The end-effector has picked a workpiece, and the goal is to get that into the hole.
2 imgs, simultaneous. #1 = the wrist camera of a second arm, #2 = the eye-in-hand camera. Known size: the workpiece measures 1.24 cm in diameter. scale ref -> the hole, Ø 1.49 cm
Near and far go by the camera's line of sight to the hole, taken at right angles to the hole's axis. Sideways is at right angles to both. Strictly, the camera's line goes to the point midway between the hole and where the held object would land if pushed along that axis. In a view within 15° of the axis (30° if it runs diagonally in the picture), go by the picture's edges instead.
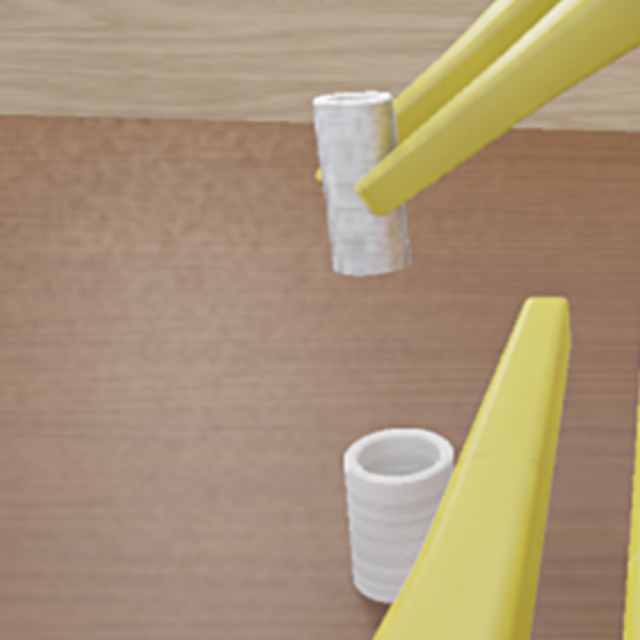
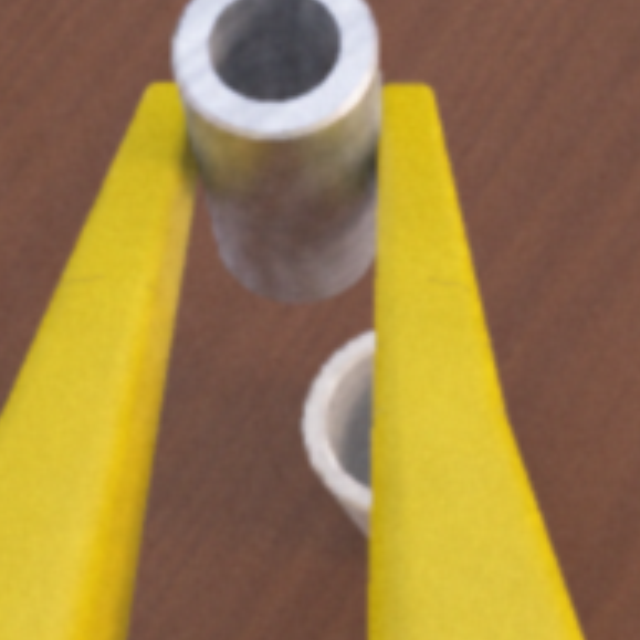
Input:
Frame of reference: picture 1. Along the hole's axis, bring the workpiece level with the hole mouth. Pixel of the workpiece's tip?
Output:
[385, 464]
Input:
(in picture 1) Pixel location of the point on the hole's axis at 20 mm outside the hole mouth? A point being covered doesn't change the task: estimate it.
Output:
[393, 354]
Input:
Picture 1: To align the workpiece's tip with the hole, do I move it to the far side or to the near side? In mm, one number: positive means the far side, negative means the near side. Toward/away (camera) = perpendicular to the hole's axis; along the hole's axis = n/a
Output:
3.3
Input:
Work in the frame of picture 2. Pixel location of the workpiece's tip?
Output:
[298, 226]
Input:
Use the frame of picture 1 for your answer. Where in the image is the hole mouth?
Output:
[399, 453]
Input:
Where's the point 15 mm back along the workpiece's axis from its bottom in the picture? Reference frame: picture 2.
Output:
[286, 136]
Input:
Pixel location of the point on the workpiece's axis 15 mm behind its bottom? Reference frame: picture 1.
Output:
[362, 175]
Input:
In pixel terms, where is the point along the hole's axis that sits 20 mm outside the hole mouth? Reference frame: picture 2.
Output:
[365, 349]
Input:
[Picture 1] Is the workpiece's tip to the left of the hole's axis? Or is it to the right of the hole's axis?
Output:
left
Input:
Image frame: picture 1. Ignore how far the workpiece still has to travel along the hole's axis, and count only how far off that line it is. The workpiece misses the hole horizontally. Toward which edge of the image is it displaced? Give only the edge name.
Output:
left
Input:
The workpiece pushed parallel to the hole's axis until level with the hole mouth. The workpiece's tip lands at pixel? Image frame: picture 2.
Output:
[380, 383]
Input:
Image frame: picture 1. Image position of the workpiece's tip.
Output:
[373, 265]
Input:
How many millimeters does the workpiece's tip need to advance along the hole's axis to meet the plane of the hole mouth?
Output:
38.1 mm
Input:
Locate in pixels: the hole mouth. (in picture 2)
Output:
[400, 418]
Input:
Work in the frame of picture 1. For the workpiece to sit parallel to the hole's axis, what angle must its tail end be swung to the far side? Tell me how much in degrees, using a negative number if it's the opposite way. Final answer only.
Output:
-8.2
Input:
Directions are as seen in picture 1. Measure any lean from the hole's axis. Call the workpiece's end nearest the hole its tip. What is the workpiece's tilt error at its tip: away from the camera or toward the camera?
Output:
The tip is off by 8.2° toward the camera.
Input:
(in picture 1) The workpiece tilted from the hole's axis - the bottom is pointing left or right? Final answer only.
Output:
right
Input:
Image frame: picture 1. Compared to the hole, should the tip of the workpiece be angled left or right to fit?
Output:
Left.
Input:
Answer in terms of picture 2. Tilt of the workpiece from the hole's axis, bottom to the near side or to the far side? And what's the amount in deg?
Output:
4.2° to the far side
